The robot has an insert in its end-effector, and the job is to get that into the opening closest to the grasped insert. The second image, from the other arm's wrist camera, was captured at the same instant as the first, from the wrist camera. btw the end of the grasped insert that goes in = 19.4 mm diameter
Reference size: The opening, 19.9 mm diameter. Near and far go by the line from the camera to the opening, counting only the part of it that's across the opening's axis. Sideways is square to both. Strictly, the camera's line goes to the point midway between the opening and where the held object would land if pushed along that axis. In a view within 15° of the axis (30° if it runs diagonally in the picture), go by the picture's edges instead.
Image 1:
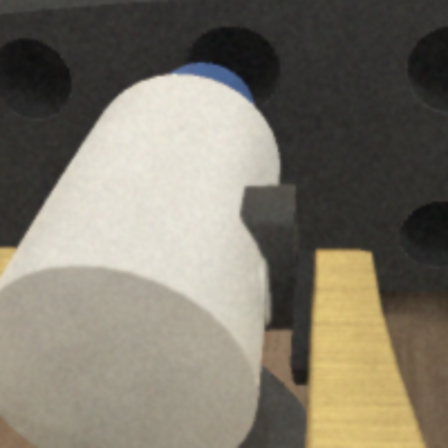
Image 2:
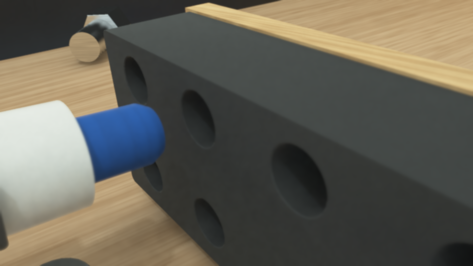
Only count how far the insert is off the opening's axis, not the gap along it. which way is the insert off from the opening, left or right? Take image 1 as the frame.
left

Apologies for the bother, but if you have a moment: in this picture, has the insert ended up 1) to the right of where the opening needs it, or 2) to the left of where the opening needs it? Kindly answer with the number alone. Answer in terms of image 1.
2

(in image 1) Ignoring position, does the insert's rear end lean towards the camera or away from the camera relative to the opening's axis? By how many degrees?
towards, 6 deg

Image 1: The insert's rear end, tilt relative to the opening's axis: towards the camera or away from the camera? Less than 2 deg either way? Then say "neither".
towards

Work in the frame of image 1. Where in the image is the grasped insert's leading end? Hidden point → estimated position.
[206, 104]

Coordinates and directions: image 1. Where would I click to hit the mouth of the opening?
[232, 71]

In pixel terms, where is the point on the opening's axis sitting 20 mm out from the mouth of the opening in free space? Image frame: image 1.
[216, 117]

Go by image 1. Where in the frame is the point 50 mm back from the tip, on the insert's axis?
[153, 251]

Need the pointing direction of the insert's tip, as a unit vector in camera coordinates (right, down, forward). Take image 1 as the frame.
[-0.04, -0.53, 0.85]

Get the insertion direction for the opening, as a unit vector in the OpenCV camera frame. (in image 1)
[0.00, -0.61, 0.79]

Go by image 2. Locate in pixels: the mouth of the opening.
[197, 119]

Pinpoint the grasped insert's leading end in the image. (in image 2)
[152, 131]

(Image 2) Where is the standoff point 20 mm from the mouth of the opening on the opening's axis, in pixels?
[141, 140]

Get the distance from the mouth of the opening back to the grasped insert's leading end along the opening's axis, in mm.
14.9 mm

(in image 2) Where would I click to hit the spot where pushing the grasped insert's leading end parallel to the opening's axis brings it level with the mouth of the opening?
[192, 116]

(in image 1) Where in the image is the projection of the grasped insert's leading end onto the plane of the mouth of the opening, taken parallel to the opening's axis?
[219, 71]

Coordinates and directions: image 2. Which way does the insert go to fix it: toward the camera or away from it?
Toward the camera, 2.4 mm.

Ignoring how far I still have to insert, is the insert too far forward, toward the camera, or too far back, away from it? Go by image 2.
It's too far back.
